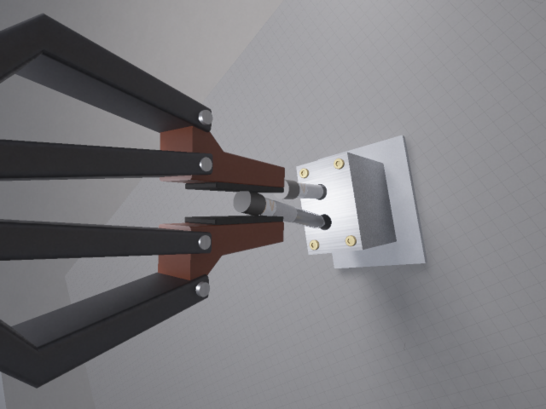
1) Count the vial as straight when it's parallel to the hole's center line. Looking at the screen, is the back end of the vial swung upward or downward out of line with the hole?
upward
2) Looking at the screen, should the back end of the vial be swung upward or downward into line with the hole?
downward
